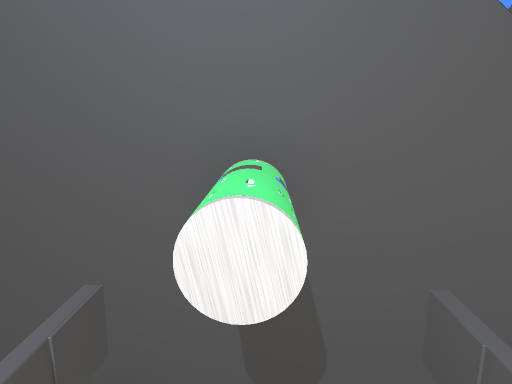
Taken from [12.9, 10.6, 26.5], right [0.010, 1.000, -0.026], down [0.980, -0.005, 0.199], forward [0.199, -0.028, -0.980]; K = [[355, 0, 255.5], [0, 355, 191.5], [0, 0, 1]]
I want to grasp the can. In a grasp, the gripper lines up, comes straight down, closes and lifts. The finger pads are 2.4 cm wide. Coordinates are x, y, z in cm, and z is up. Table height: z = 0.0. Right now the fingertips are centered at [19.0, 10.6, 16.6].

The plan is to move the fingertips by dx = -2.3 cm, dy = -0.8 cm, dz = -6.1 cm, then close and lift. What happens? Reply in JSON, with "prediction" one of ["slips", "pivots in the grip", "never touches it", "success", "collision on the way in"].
{"prediction": "success"}

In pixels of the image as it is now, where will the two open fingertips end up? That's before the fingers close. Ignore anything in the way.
[142, 202] and [354, 204]

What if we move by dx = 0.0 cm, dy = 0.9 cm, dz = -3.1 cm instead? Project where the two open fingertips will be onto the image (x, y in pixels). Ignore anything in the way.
[162, 276] and [412, 280]

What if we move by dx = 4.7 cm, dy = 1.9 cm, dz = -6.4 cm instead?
[207, 334] and [400, 337]

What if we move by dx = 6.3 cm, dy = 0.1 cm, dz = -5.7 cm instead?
[169, 370] and [365, 374]

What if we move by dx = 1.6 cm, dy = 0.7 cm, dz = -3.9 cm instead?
[166, 303] and [398, 307]

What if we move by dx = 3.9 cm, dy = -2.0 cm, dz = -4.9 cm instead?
[118, 337] and [327, 341]

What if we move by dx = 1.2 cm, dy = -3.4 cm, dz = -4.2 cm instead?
[73, 292] and [299, 295]

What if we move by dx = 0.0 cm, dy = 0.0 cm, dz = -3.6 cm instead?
[144, 271] and [386, 275]

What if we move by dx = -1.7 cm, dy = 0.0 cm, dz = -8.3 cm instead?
[172, 205] and [357, 206]
